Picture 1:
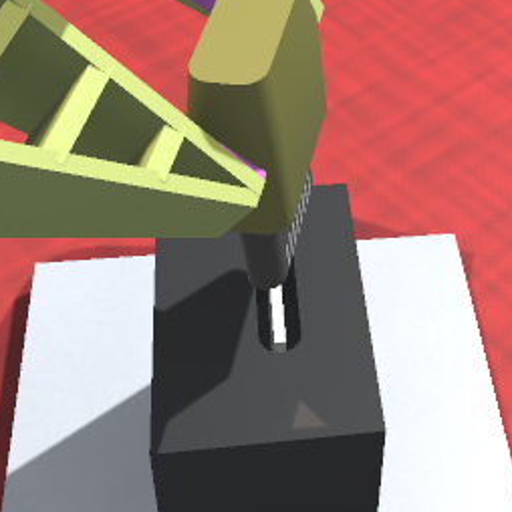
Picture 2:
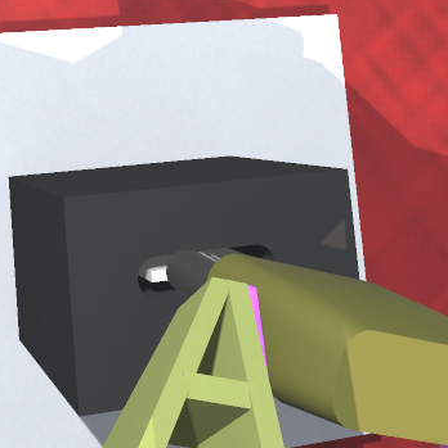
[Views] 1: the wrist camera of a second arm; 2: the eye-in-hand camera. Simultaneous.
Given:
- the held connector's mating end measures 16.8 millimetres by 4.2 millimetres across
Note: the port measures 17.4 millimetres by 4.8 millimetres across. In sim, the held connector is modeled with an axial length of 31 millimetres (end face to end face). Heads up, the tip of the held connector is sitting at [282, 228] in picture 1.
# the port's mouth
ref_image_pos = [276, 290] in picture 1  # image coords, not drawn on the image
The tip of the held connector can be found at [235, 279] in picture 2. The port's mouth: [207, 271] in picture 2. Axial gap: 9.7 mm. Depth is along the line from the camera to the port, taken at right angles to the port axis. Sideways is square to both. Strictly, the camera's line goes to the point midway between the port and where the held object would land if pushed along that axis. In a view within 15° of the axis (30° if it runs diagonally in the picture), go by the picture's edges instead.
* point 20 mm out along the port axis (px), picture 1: [275, 168]
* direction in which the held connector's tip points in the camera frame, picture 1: [0.03, 0.73, 0.69]
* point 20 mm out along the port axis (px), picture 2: [286, 305]
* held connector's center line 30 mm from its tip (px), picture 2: [421, 387]
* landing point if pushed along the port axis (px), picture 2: [201, 265]
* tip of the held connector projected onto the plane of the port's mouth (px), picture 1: [282, 285]

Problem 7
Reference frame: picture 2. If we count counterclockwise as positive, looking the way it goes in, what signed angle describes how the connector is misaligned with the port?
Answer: -18°

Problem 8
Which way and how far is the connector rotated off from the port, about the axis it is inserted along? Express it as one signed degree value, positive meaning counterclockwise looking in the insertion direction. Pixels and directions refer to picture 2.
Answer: -18°

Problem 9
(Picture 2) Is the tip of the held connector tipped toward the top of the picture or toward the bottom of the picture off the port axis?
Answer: up

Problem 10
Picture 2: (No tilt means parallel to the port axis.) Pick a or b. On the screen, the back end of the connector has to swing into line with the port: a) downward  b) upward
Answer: b

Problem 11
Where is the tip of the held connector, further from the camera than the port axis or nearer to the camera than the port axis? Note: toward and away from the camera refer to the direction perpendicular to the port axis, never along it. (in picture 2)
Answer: nearer

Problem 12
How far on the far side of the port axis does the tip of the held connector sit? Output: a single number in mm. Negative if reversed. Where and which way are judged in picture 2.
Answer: -1

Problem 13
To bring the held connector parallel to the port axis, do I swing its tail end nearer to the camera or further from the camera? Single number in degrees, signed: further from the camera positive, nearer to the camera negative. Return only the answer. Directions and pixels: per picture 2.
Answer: -6

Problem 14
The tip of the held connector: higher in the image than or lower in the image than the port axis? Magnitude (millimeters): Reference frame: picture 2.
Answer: 0 mm

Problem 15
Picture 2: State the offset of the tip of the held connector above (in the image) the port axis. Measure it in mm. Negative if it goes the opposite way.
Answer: 0

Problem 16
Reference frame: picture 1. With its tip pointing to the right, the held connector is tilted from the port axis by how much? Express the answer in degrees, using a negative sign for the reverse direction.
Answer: 6

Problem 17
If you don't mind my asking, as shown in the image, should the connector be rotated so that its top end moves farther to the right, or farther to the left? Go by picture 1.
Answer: Its top end should move 6° farther to the right.
